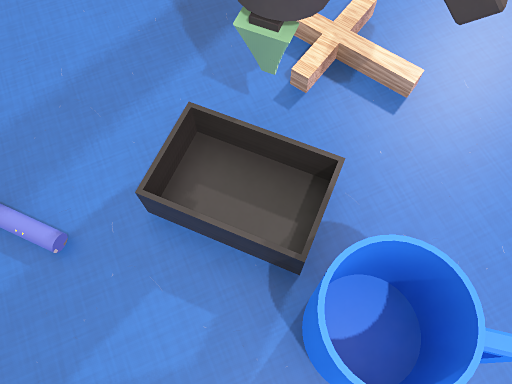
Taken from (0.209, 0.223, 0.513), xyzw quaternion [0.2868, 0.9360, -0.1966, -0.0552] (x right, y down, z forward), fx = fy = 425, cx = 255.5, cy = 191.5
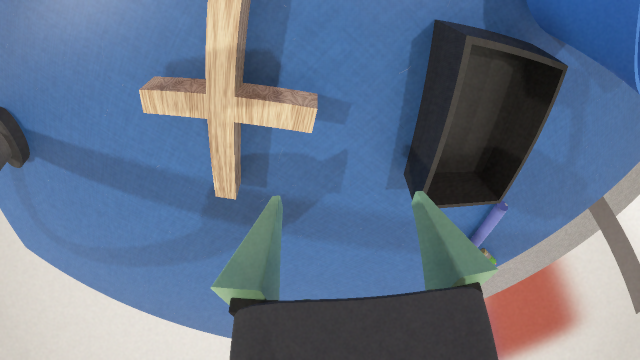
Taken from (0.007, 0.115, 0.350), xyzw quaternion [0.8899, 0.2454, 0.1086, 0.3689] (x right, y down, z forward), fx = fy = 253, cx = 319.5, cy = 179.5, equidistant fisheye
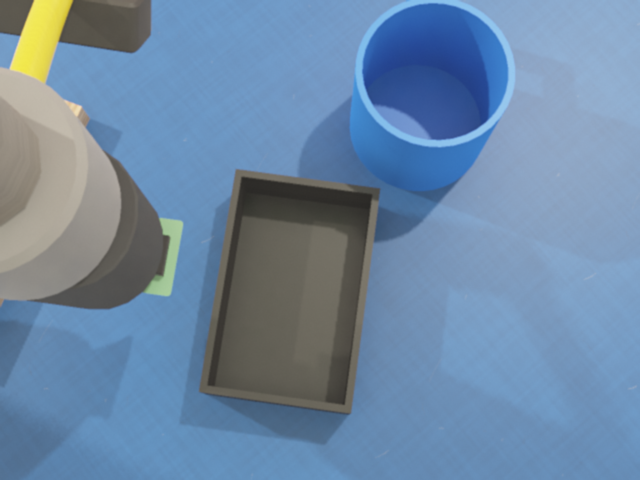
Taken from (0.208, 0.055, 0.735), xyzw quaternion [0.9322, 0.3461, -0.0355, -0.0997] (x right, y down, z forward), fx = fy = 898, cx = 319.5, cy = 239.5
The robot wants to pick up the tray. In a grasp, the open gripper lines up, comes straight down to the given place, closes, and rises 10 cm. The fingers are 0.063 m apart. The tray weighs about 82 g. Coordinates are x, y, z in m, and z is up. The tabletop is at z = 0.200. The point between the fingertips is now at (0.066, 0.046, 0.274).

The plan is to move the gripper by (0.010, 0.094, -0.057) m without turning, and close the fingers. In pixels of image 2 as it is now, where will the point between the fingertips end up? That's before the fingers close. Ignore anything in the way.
(451, 21)

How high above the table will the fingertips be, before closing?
0.017 m

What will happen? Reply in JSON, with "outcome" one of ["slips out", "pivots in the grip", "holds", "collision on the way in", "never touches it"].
{"outcome": "collision on the way in"}
